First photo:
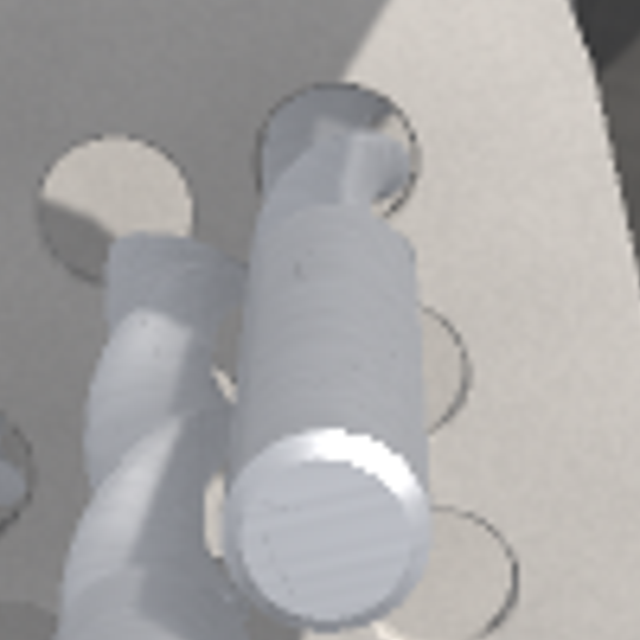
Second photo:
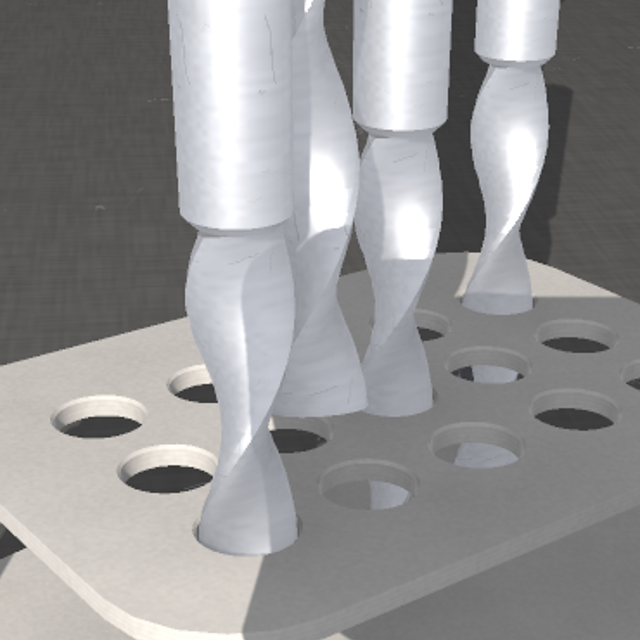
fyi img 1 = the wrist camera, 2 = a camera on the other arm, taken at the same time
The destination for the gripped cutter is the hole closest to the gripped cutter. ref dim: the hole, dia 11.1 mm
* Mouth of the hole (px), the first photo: (114, 214)
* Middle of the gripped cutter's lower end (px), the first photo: (182, 270)
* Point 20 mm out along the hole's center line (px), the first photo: (96, 285)
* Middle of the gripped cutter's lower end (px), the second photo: (319, 408)
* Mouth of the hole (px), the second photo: (368, 483)
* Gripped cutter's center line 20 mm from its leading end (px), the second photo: (309, 225)
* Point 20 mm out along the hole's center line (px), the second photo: (371, 316)
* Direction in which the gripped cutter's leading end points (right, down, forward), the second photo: [0.04, 0.87, 0.49]
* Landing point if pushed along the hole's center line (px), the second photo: (319, 485)
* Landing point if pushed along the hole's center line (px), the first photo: (188, 236)
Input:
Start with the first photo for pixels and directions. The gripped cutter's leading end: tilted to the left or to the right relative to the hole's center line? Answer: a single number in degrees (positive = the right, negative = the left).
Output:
-1
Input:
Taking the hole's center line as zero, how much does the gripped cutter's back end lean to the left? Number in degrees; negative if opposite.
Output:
-1
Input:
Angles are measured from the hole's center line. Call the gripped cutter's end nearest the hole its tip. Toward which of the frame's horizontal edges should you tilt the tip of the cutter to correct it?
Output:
Toward the bottom edge
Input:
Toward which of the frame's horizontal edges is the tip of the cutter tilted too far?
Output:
Toward the top edge
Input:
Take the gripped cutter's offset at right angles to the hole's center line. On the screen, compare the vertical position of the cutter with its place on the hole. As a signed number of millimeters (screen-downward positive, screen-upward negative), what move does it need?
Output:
-1.5 mm
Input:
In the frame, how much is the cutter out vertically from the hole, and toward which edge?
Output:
1.5 mm, toward the bottom edge
